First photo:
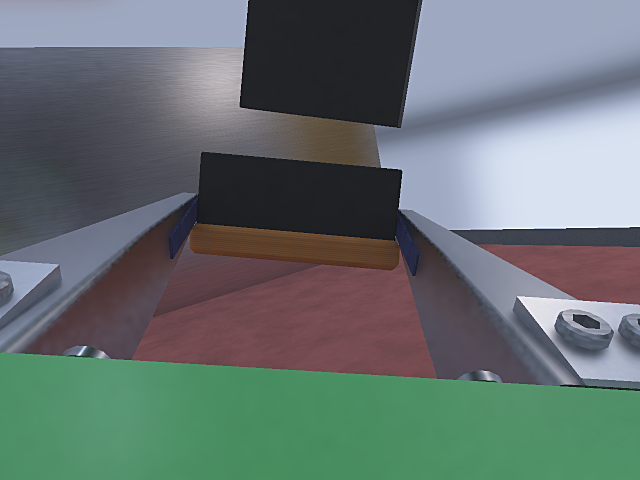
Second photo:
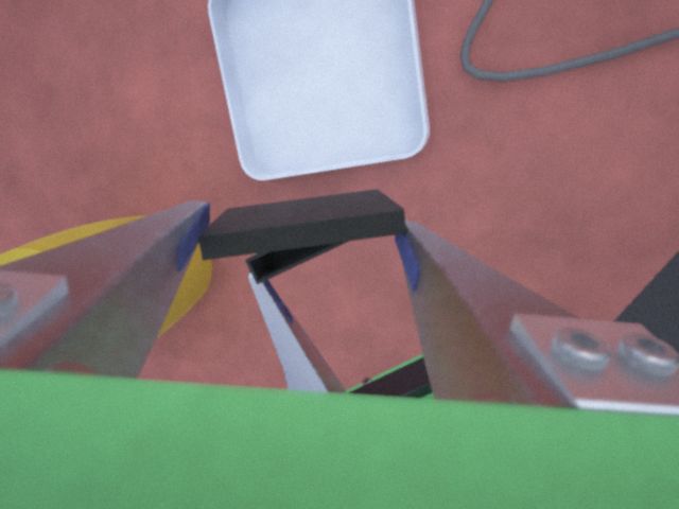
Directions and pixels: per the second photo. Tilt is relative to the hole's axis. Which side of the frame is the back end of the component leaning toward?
Right
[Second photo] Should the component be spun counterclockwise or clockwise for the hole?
Counterclockwise
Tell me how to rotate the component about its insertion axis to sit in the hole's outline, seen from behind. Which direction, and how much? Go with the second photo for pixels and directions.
Counterclockwise, 19 degrees
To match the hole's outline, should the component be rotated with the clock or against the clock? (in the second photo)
against
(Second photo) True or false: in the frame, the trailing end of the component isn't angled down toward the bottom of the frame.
False
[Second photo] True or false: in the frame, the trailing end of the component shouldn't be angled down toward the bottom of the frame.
True
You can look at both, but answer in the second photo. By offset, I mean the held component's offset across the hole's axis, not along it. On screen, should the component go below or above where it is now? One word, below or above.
below
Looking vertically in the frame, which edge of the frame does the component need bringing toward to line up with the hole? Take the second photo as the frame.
The bottom edge
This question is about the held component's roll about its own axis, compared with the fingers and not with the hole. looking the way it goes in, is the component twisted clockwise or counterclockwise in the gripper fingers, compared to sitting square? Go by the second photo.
counterclockwise
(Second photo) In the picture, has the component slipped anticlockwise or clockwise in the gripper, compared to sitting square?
anticlockwise
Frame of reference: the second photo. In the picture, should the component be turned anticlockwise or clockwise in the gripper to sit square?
clockwise
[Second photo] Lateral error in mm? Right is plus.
-2.7 mm
